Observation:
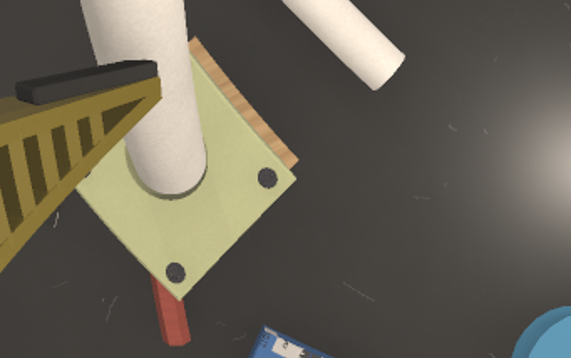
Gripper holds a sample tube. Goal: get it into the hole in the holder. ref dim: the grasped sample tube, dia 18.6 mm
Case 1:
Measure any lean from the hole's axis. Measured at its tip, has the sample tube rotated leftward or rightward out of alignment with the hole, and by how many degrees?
Rightward, 4.3°
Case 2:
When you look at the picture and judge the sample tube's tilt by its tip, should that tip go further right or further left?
The tip should go further left.
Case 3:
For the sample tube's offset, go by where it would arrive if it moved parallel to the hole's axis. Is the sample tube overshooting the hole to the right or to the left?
right
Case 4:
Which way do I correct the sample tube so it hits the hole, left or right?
left
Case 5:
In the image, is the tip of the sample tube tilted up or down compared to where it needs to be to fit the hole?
down
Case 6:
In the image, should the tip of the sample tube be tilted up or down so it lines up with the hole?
up
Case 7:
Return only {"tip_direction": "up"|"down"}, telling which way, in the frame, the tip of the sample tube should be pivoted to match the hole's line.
{"tip_direction": "up"}
